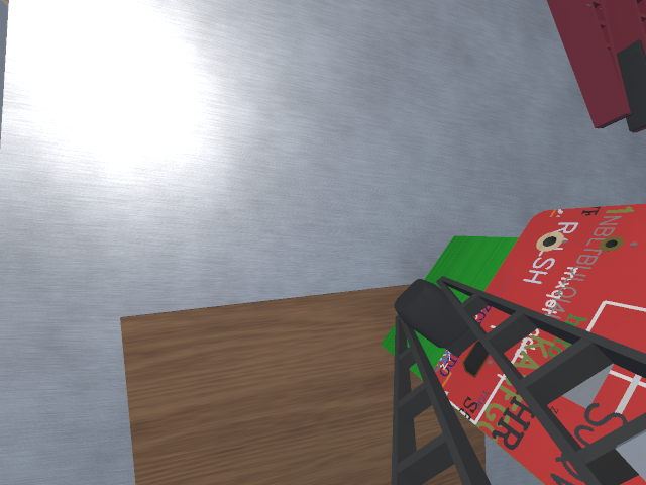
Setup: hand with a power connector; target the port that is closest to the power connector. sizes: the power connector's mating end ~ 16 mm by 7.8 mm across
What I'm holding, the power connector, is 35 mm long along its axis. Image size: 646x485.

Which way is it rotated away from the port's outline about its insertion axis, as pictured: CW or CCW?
CW
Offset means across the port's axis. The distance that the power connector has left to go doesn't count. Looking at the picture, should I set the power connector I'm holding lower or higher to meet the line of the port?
lower
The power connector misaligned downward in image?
No
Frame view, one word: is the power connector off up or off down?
up
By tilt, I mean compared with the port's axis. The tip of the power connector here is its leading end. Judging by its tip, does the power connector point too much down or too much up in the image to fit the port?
up
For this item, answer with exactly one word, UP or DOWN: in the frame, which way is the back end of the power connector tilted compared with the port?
DOWN
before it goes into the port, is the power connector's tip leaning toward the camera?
yes
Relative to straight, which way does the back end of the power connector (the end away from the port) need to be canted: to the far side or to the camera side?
Camera side
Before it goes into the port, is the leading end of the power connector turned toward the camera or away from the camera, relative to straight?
toward
